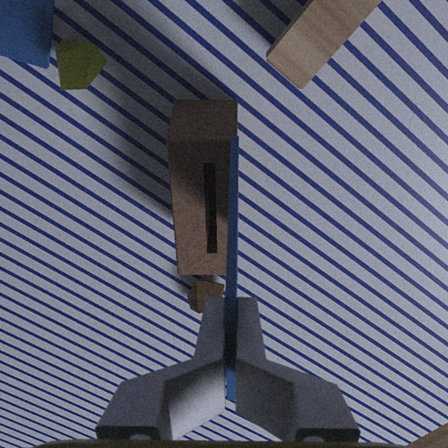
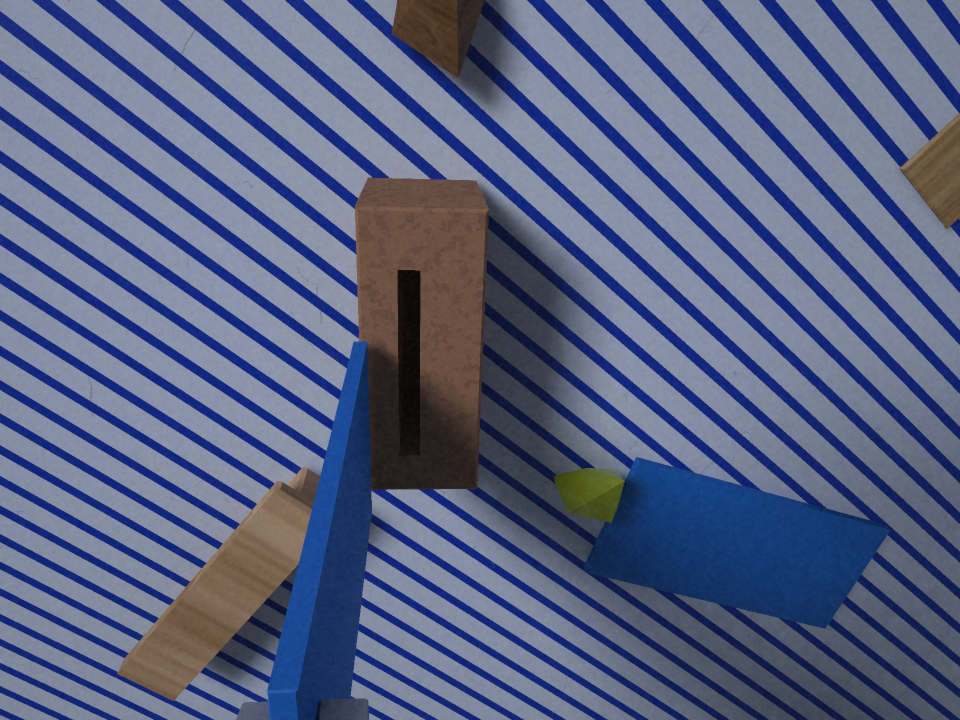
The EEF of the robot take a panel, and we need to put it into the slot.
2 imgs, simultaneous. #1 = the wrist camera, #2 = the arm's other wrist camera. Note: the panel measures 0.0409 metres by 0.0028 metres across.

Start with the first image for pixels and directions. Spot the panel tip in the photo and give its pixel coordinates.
(234, 185)
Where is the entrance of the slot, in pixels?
(210, 211)
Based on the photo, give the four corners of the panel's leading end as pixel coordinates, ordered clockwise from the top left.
(231, 135), (238, 135), (238, 229), (231, 229)
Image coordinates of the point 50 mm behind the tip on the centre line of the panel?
(232, 267)
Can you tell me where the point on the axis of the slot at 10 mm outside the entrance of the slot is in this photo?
(209, 225)
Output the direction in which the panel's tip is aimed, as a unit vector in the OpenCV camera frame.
[0.01, -0.67, 0.74]
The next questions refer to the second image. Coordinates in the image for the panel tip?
(363, 430)
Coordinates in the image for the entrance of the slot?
(409, 368)
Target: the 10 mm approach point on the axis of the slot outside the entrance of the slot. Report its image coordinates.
(408, 388)
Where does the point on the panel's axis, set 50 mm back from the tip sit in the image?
(337, 591)
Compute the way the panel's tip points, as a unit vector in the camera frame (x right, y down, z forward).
[-0.07, -0.39, 0.92]
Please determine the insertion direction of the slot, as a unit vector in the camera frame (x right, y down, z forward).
[-0.07, -0.39, 0.92]
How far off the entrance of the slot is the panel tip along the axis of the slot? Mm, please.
2.7 mm
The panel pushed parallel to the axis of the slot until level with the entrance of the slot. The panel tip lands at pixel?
(364, 424)
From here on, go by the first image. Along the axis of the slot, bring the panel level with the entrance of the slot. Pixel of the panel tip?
(235, 182)
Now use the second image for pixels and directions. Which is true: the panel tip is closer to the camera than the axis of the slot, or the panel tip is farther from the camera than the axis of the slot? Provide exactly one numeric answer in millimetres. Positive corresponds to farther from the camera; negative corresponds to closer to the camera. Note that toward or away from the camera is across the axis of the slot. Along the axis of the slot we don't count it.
14.4
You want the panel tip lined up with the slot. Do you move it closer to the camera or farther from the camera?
closer
